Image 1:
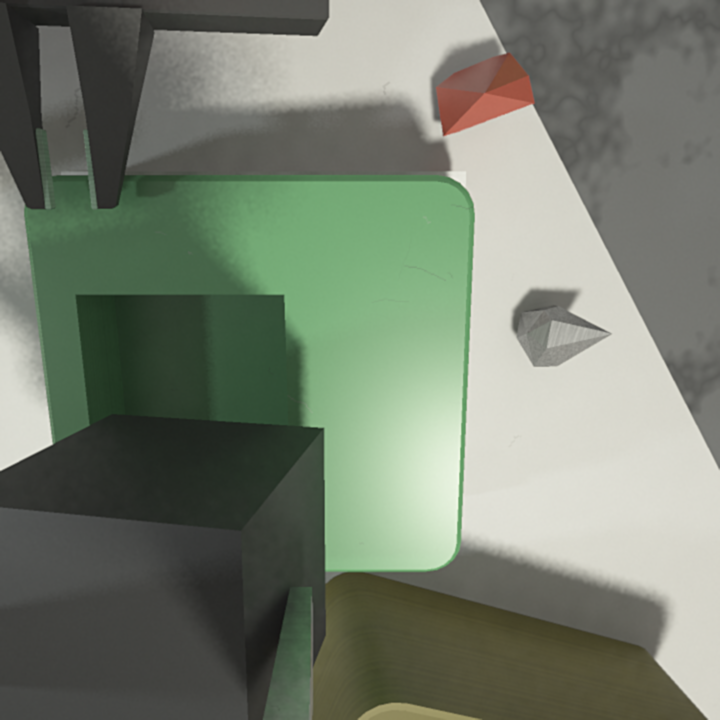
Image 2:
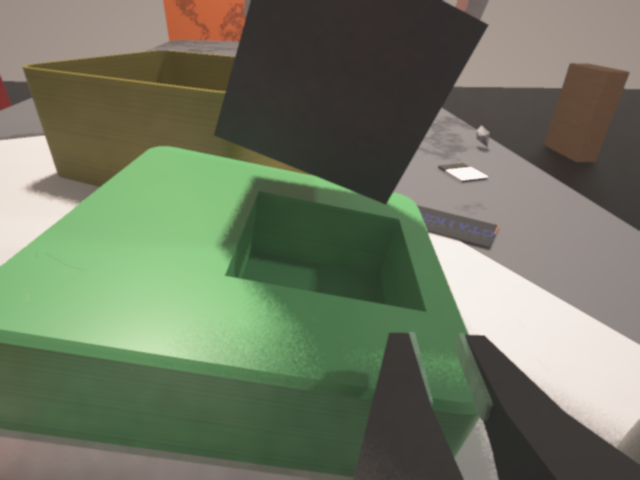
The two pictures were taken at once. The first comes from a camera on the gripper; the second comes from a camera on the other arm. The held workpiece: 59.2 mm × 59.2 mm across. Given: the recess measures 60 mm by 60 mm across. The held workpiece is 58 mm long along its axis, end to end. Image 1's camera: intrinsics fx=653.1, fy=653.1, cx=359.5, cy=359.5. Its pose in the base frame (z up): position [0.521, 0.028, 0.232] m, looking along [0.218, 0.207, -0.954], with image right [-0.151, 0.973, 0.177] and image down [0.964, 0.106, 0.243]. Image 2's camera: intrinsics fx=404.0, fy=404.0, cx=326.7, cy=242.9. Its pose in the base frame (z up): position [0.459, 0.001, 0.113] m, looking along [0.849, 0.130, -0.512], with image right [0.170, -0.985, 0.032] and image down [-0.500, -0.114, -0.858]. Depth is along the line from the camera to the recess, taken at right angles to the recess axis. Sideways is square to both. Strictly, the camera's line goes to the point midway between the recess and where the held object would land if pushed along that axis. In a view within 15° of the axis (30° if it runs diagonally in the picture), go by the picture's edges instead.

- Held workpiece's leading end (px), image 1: [219, 524]
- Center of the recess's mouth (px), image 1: [186, 394]
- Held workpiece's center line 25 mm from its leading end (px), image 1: [177, 572]
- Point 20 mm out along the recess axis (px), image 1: [167, 416]
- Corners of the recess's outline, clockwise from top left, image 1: [75, 294], [284, 294], [290, 487], [96, 487]
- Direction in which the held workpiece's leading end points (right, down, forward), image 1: [0.19, -0.20, 0.96]
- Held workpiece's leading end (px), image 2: [309, 140]
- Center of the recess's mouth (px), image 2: [329, 241]
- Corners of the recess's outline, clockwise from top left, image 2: [258, 191], [399, 219], [426, 312], [224, 275]
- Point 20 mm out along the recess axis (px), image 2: [342, 190]
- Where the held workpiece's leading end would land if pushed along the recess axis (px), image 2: [298, 199]
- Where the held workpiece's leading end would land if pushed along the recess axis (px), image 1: [236, 485]
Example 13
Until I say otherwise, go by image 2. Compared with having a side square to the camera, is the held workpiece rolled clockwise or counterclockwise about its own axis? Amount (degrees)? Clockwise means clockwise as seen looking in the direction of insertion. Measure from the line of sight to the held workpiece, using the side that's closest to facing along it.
4° counterclockwise
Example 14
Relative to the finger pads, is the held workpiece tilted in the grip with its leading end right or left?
Left
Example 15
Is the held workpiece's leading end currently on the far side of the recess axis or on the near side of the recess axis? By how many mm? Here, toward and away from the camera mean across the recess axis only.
28.5 mm to the far side
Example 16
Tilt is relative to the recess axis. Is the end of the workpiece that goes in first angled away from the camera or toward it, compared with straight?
away
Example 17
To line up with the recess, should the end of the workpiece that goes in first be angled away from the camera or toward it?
toward
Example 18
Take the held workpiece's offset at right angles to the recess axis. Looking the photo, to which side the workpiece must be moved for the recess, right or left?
Right
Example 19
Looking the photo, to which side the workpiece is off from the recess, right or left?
Left
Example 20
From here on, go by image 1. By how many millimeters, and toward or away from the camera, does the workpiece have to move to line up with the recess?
17.8 mm toward the camera.
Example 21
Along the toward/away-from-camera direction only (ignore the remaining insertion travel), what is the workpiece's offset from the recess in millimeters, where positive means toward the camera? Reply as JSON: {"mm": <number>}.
{"mm": -17.8}
